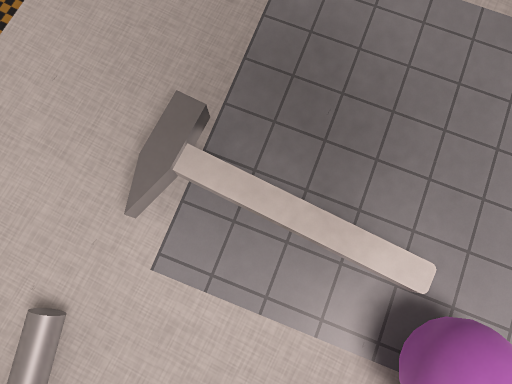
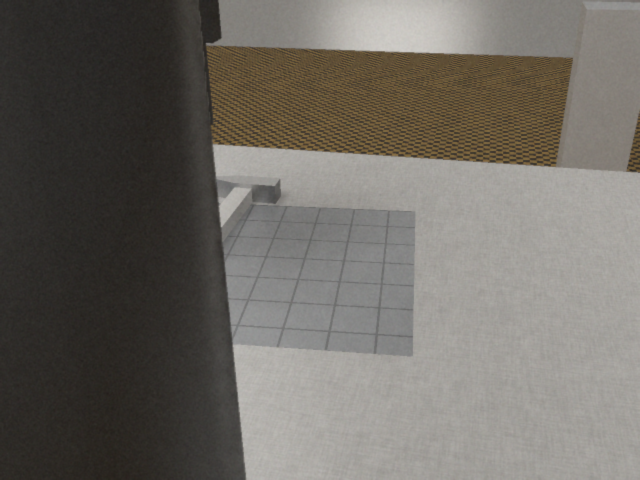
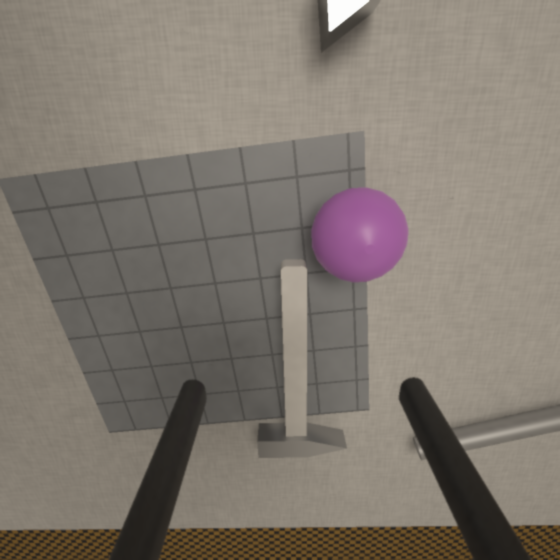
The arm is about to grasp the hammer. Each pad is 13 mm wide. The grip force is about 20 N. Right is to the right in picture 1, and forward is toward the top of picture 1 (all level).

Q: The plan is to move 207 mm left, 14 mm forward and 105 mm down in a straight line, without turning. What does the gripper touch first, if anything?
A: Nothing
